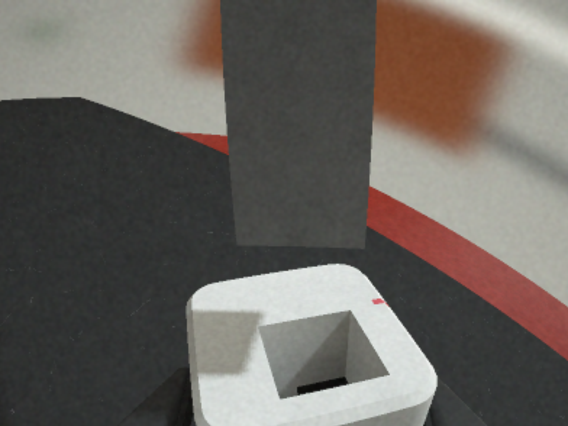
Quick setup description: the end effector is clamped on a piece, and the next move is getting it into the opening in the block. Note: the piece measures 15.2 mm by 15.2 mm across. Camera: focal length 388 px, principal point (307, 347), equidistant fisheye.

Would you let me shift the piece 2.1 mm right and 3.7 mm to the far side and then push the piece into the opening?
No. That move goes the wrong way. Tilt the piece's rear end 2° to the near side, pivoting on its leading end. Twist it 20° counterclockwise, as seen from its rear end. Shift the piece 2.1 mm right and 3.7 mm to the near side. Then slide it straight in.
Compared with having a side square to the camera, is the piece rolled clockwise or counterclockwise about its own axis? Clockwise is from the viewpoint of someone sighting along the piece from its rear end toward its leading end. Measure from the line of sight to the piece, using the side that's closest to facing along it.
clockwise
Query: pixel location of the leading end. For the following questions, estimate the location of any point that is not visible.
(305, 223)
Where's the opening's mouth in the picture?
(319, 349)
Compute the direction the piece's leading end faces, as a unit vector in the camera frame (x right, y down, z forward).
[0.00, 0.77, 0.64]
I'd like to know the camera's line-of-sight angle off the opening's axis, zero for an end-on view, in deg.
48°
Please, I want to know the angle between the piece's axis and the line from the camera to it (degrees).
68°
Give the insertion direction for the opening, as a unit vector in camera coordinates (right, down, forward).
[0.01, 0.74, 0.67]
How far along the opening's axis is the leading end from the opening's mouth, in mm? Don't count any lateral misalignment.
19.5 mm
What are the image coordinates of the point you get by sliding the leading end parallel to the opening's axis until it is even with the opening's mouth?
(306, 333)
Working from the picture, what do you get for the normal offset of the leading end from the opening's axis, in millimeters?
4.3 mm
